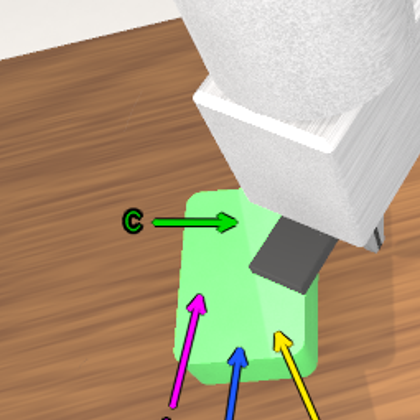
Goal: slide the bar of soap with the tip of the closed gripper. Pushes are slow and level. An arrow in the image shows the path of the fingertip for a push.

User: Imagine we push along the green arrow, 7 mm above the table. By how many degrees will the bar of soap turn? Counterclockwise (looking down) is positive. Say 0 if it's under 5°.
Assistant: -14
